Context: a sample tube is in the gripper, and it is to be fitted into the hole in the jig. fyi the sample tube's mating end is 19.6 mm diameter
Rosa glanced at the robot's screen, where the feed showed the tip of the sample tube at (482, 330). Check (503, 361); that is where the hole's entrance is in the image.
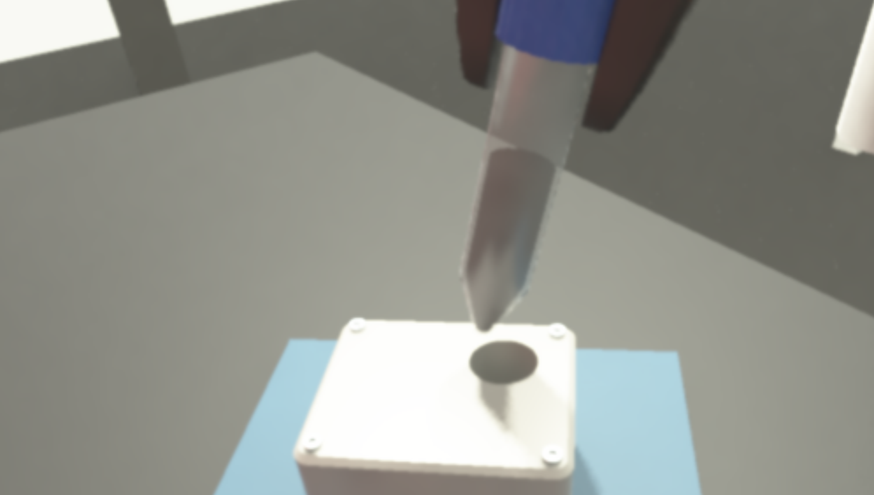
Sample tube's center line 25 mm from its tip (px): (500, 255)
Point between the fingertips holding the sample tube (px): (535, 105)
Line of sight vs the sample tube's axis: 55°
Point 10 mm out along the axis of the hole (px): (503, 333)
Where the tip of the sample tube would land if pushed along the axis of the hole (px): (483, 352)

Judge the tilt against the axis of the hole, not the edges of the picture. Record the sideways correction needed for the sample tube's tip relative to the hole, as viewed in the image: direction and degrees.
Right, 13°

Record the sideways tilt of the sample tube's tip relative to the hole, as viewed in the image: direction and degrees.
Left, 13°

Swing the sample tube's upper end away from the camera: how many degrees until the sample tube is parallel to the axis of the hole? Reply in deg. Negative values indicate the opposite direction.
-1

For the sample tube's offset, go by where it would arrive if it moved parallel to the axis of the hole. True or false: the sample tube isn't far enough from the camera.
False

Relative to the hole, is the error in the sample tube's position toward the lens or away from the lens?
Away from the lens
